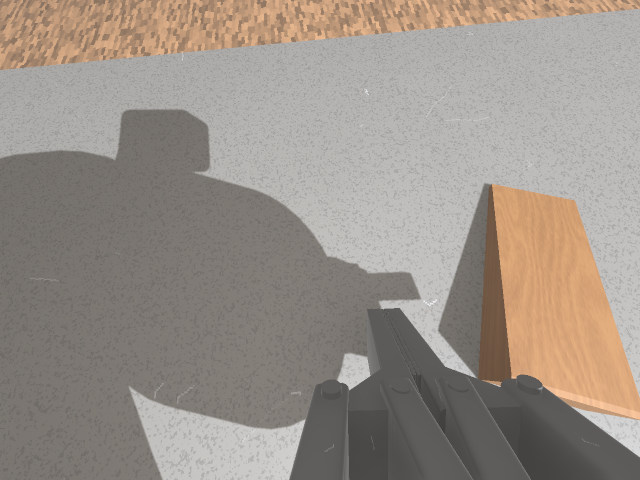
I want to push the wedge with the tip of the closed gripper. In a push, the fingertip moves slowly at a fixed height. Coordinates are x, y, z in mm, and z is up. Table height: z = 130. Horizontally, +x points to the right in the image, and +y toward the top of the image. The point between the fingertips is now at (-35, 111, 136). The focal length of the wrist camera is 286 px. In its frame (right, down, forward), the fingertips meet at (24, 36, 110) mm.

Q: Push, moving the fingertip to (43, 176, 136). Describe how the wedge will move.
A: It slides, and turns clockwise by about 20° (seen from above).
